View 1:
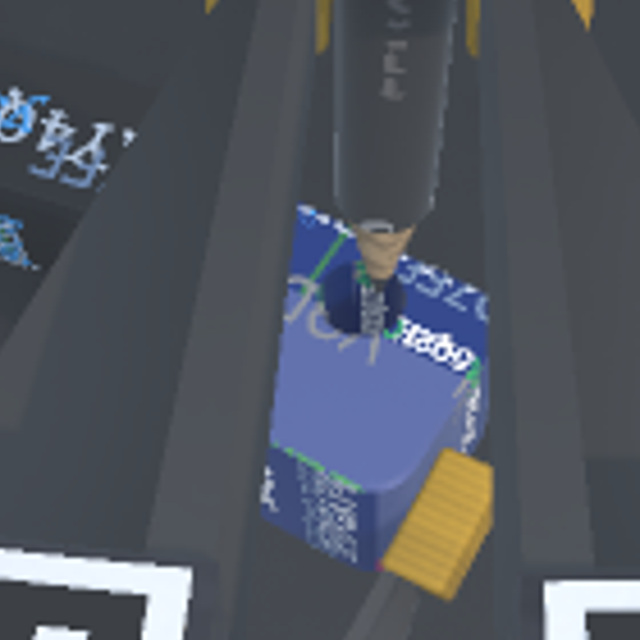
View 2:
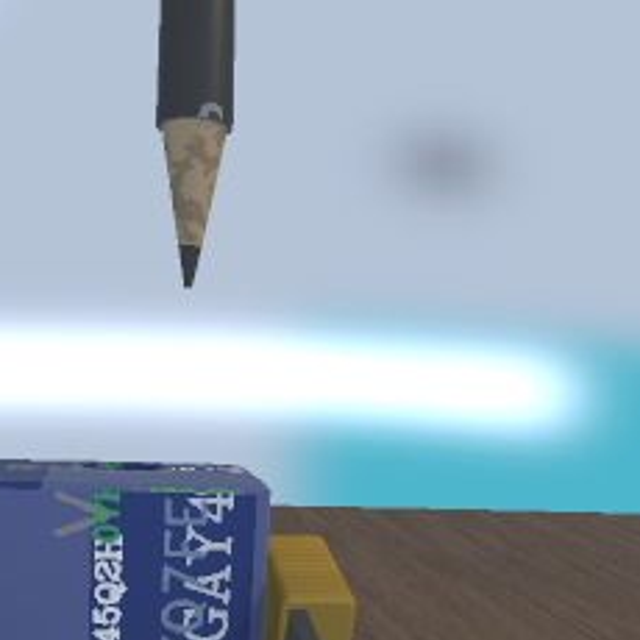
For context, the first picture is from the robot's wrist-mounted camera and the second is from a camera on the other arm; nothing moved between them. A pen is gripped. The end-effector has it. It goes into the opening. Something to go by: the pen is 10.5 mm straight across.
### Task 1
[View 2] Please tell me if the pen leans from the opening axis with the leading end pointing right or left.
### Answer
left
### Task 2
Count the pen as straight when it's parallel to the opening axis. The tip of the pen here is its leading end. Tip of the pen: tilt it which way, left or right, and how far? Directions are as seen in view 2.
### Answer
1.7° to the right
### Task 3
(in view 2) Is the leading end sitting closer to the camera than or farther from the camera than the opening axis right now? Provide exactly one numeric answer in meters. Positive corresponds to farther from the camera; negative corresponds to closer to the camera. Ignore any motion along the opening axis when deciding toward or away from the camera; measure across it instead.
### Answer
-0.0095
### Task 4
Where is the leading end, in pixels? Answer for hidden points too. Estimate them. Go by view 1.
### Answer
[378, 289]
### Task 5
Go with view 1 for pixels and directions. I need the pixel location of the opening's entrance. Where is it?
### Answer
[361, 298]
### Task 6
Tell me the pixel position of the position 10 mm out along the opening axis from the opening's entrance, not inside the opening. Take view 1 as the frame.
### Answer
[361, 262]
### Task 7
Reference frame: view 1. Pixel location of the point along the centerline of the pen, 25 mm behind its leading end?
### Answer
[385, 178]
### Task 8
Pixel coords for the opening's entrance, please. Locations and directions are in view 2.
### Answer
[124, 466]
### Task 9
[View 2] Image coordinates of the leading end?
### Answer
[188, 287]
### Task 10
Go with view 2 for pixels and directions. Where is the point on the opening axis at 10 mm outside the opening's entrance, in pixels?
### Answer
[125, 397]
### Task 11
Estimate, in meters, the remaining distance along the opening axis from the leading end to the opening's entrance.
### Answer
0.0252 m
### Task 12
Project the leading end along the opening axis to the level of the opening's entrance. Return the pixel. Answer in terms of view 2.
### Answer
[184, 474]
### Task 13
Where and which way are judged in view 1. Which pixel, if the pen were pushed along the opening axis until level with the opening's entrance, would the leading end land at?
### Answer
[377, 379]
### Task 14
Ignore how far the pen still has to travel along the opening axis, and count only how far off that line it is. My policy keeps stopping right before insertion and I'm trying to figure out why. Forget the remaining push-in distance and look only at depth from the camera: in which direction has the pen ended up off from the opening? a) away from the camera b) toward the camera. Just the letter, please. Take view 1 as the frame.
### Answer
b
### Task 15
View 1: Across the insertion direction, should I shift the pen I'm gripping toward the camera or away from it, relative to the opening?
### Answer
I should shift it away from the camera.
